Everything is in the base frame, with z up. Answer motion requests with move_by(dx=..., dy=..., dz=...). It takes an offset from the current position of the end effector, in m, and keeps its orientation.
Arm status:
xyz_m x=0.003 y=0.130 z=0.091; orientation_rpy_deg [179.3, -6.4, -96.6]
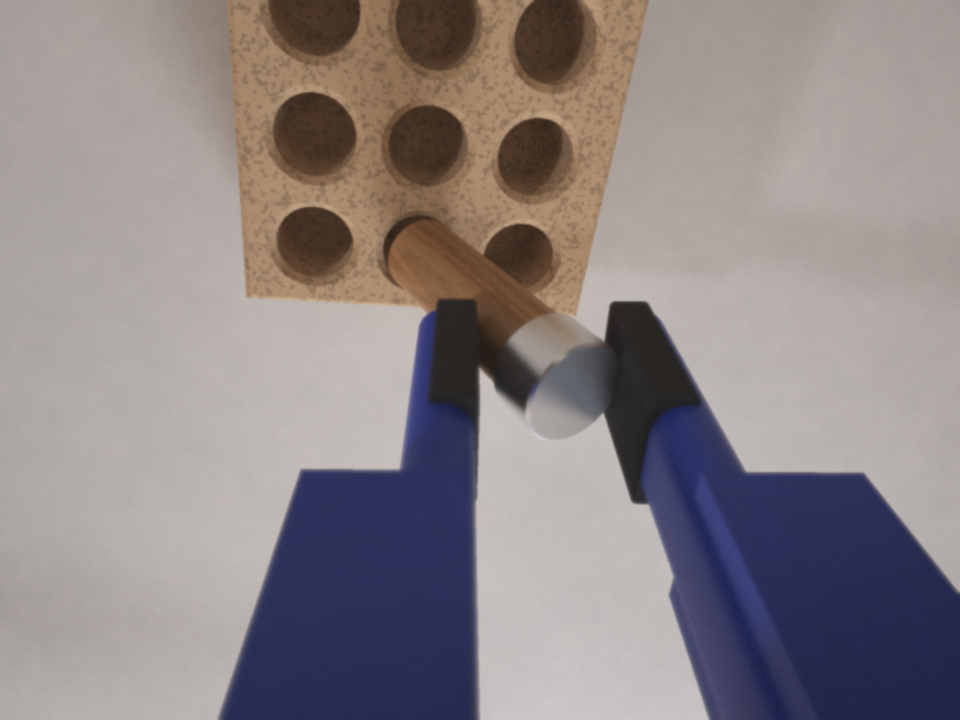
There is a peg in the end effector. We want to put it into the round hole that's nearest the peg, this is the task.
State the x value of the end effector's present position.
0.003

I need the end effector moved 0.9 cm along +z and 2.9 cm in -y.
move_by(dx=0.000, dy=-0.029, dz=0.009)
